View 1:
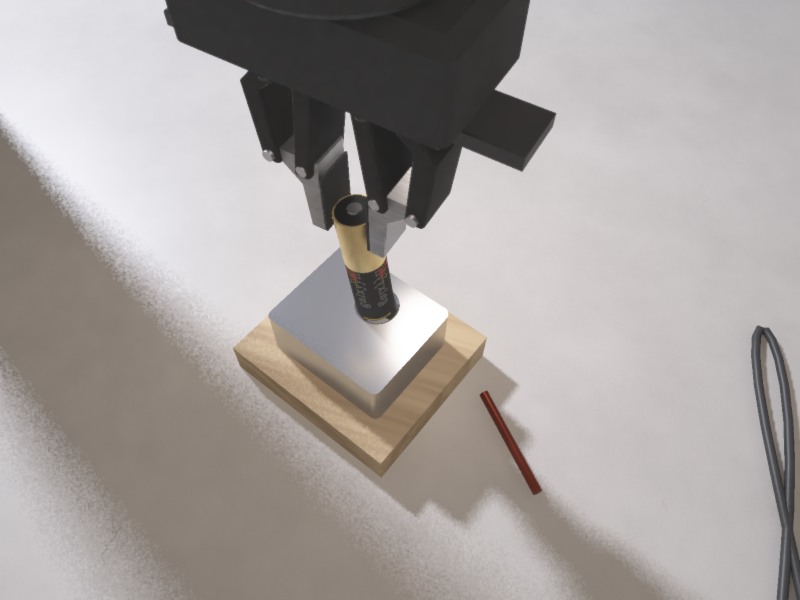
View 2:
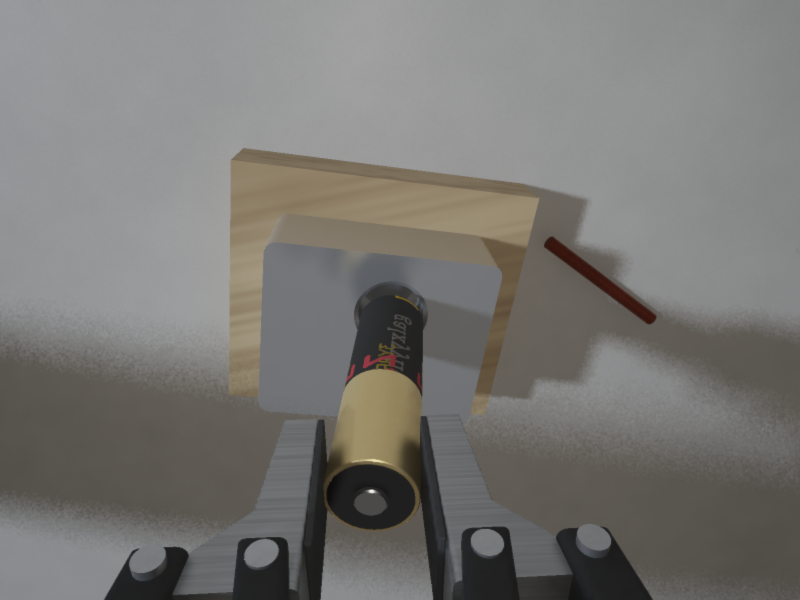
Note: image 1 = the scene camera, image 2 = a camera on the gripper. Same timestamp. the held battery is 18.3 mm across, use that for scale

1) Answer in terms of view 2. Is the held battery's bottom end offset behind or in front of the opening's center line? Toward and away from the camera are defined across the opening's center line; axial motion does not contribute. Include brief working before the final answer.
View 2: tip at (391, 322), opening at (391, 315)
View 1: tip at (375, 304), opening at (377, 305)
Let g be the gap along the axis, d the offset away from view 2's camera, and s the offset to the right in view 2
s ≈ -0.1 mm
In view 2 it looks 2.1 mm out along the axis: 0.46 g + 0.89 d = 2.1
In view 1 it looks 0.1 mm out along the axis: 0.55 g - 0.73 d - 0.4 s = 0.1
Solving: g = 1.9 mm, d = 1.4 mm
Answer: behind
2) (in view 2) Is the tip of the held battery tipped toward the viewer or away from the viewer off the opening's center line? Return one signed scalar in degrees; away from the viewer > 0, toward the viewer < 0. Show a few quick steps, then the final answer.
If it were straight, the held battery would be seen about 28° from end-on
It's seen about 30° from end-on
Its tail end leans 30 - 28 = 2° away from the viewer, so its tip points toward the viewer
Answer: -2
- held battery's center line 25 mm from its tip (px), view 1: (368, 272)
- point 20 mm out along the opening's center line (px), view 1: (376, 280)
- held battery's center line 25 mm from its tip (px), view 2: (385, 372)
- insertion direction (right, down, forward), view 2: [-0.06, -0.43, 0.90]
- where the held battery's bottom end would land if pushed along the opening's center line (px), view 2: (391, 319)
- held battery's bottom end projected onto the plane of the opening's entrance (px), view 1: (375, 307)
